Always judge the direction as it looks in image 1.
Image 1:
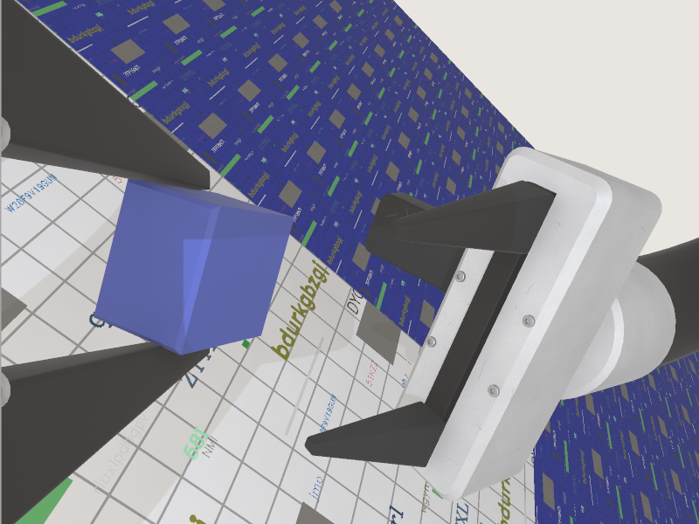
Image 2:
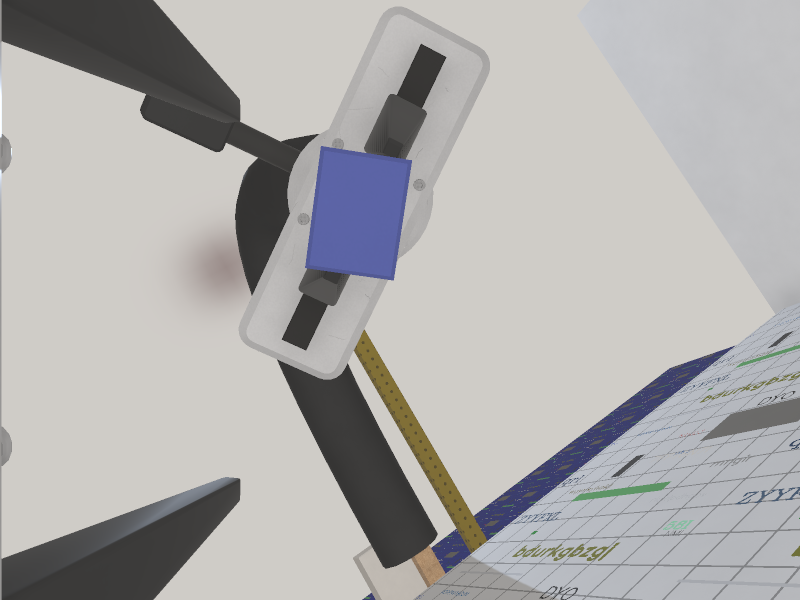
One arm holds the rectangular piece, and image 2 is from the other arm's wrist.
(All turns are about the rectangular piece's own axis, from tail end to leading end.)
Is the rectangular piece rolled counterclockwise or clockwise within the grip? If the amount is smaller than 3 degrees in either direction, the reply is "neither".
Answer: clockwise
